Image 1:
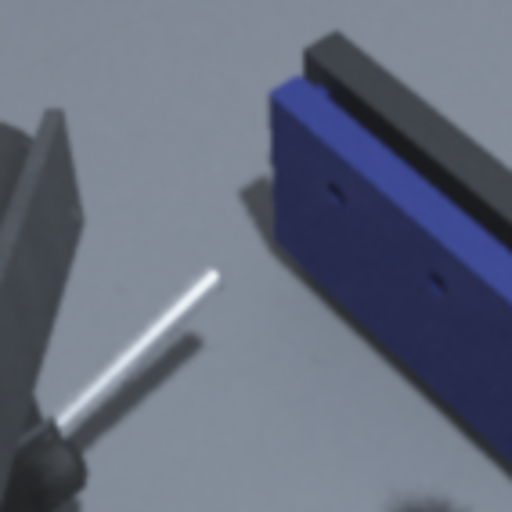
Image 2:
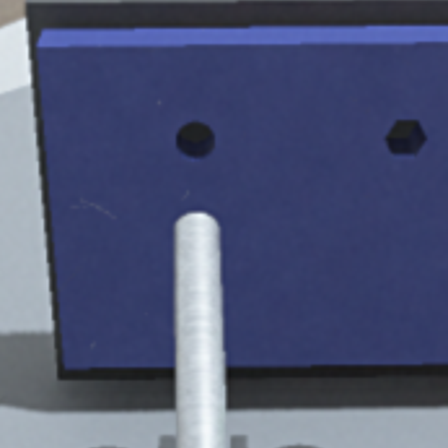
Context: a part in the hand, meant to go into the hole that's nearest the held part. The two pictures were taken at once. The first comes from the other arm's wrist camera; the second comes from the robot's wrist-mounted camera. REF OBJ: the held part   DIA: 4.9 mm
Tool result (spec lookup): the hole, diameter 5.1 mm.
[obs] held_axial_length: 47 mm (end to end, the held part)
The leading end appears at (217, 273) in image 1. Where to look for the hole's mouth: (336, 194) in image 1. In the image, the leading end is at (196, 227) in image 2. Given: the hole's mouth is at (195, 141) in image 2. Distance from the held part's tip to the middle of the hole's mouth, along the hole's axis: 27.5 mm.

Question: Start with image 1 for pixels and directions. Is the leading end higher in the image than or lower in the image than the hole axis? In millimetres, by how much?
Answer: 0 mm
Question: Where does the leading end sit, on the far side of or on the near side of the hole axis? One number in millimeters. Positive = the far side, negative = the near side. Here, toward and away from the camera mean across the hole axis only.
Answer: 0
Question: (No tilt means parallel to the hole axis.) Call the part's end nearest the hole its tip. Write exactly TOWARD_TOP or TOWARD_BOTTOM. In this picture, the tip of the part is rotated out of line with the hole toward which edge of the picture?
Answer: TOWARD_TOP
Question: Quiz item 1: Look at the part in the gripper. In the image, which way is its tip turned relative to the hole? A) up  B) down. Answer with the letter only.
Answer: A
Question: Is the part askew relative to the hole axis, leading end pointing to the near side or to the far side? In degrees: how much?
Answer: Near side, 16 deg
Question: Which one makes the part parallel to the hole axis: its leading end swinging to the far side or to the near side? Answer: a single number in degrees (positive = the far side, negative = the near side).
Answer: 16
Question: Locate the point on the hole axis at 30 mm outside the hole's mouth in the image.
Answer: (205, 281)
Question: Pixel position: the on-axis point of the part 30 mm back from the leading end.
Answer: (89, 396)
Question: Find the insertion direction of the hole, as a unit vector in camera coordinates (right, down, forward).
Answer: [0.73, -0.51, 0.46]
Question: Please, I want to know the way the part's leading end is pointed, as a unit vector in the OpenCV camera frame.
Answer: [0.70, -0.69, 0.18]
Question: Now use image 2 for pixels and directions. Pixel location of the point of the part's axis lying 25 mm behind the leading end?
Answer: (200, 402)
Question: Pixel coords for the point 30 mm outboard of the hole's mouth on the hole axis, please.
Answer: (196, 237)
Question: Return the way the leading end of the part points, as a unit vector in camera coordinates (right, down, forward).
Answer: [-0.02, -0.83, 0.56]
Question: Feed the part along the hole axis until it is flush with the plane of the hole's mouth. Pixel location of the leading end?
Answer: (195, 141)
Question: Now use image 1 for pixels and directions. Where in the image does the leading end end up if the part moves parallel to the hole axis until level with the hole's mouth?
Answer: (336, 194)
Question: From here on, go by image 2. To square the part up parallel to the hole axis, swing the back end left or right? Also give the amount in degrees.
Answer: 0 deg
